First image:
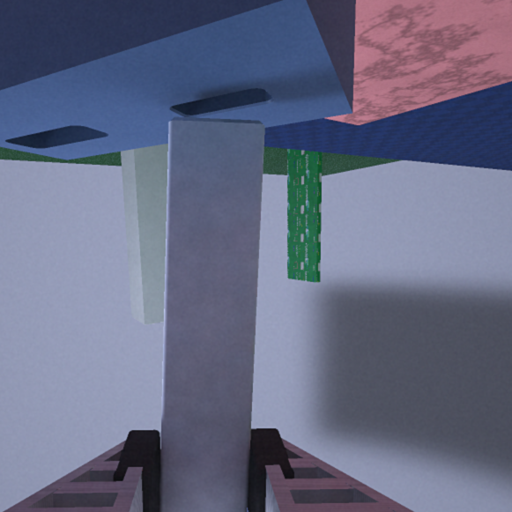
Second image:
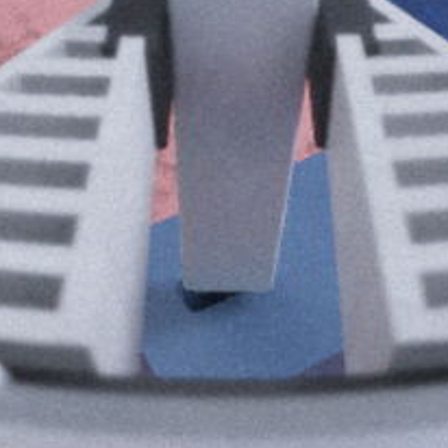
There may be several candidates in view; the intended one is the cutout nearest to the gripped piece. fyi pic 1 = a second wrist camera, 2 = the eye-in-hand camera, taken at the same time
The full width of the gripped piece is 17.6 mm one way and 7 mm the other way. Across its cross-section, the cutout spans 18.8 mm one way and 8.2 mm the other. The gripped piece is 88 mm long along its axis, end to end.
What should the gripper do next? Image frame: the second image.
Tilt the gripped piece's back end 4° left and 5° away from the camera, pivoting on its leading end. Twist it 28° counterclockwise, as seen from its back end. Move the gripped piece 0.8 mm left and 1.7 mm away from the camera. Then slide it straight in.
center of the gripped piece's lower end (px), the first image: (216, 123)
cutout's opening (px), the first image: (220, 104)
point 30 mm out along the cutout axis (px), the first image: (224, 261)
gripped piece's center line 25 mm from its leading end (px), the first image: (212, 256)
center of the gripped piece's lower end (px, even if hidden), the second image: (227, 277)
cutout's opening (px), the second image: (224, 280)
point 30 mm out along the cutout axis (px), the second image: (215, 197)
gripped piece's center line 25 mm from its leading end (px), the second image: (231, 217)
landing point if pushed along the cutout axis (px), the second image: (228, 286)
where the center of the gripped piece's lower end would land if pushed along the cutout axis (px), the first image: (216, 101)
